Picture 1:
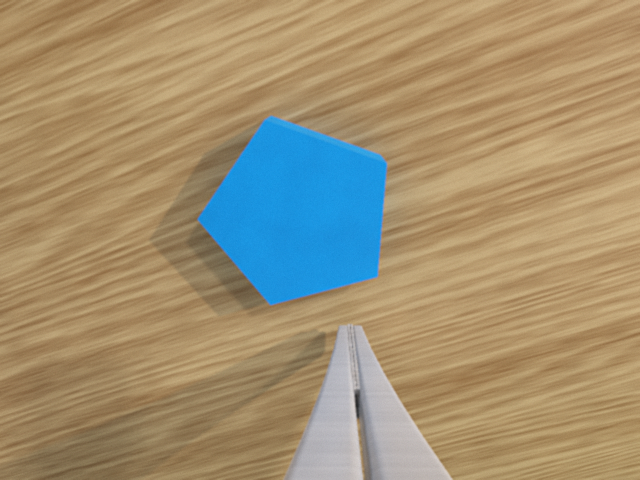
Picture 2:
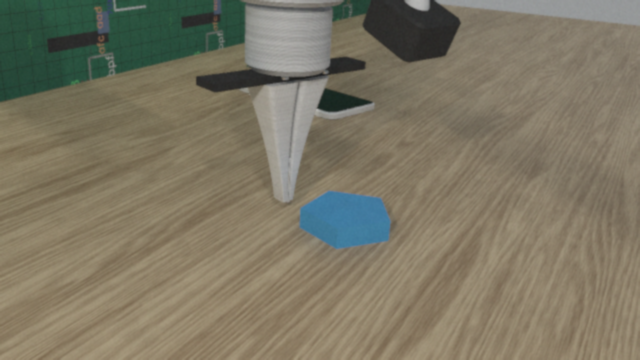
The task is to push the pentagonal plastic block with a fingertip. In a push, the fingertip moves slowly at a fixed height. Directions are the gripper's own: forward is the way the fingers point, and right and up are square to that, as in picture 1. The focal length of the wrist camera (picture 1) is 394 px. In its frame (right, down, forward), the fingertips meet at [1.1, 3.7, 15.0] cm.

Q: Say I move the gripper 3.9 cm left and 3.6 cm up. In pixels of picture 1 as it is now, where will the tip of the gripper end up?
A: [240, 250]

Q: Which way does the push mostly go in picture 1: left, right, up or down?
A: left

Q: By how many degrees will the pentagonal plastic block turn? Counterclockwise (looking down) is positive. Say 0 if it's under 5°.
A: -39

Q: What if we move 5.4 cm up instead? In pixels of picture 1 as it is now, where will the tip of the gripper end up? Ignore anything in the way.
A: [354, 200]

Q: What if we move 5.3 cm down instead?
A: [346, 439]

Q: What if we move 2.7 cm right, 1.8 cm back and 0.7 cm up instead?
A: [434, 351]

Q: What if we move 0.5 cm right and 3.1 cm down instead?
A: [359, 399]
